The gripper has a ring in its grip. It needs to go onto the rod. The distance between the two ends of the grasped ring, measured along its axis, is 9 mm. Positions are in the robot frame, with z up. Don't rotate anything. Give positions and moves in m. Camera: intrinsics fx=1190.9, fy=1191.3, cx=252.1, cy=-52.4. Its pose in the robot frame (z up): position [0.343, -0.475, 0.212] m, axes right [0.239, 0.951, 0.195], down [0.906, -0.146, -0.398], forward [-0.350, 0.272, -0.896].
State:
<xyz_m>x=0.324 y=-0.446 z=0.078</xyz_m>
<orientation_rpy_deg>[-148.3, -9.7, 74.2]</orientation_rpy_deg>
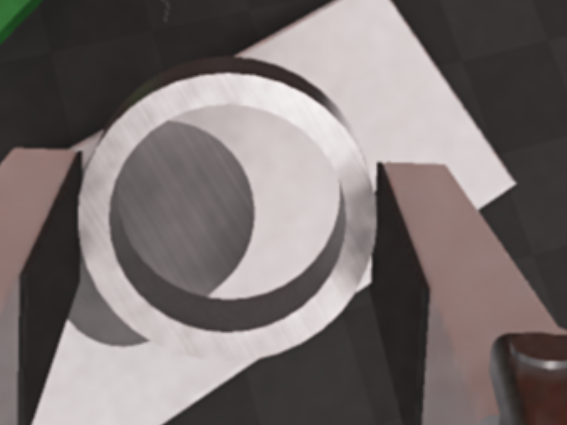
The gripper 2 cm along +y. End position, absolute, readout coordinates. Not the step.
x=0.324 y=-0.426 z=0.078
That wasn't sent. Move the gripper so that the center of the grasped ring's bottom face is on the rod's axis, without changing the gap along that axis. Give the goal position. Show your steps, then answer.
Now at x=0.324 y=-0.446 z=0.078
Move by x=-0.002 y=-0.006 z=0.000
x: 0.324 - 0.002 = 0.322
y: -0.446 - 0.006 = -0.452
z: 0.078 + 0.000 = 0.078
So: x=0.322 y=-0.452 z=0.078
